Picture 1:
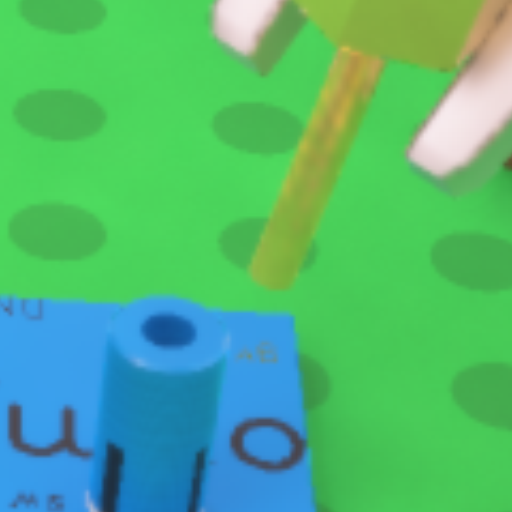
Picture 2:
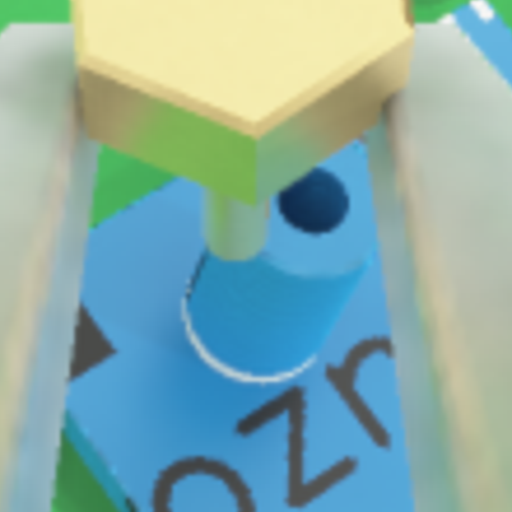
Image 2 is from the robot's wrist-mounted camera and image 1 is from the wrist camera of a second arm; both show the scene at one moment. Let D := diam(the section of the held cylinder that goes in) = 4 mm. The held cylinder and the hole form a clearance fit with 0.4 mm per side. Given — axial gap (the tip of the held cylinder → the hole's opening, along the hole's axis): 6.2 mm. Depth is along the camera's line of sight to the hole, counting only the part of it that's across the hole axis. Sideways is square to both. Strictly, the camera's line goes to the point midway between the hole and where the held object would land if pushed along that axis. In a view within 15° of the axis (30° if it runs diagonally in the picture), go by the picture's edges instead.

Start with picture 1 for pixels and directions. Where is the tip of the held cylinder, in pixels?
(271, 274)
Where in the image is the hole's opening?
(168, 330)
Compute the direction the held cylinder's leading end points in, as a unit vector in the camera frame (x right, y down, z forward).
[-0.21, 0.72, 0.66]
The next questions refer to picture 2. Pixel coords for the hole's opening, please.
(312, 200)
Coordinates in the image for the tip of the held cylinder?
(235, 230)
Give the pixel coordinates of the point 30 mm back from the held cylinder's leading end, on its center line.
(236, 29)
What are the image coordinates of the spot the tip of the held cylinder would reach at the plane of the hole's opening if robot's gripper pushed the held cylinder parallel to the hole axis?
(218, 269)
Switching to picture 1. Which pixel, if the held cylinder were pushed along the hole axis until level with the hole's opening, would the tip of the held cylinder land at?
(262, 332)
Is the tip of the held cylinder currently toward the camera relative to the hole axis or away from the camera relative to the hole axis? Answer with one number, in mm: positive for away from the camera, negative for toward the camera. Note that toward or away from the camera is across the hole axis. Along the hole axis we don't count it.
1.7
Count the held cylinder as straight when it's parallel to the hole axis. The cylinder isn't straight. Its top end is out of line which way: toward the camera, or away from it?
toward
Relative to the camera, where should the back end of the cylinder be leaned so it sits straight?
Away from the camera
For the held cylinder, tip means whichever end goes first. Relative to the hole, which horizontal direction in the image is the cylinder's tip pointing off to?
Left
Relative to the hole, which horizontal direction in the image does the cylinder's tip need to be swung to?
Right
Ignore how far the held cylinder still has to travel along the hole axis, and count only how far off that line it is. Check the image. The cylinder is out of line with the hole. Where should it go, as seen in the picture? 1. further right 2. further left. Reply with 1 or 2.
2
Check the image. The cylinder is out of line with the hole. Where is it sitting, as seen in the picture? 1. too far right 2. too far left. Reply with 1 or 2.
1
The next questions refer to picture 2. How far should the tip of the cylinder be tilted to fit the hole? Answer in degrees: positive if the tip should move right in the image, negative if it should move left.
-8°
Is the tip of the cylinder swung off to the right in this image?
Yes.
